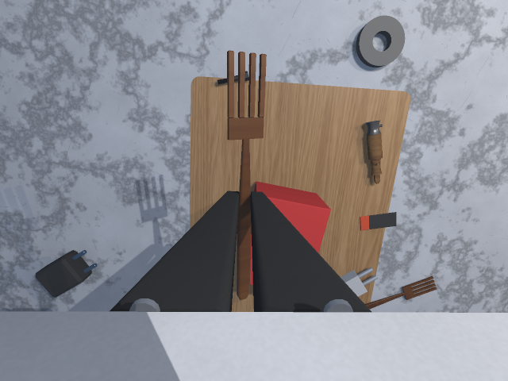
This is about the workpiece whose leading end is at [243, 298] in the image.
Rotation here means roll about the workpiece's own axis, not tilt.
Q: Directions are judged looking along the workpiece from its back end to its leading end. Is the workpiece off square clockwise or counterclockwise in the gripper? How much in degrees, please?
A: counterclockwise, 26 deg
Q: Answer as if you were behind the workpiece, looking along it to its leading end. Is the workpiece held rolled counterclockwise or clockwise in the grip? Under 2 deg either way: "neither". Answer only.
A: counterclockwise
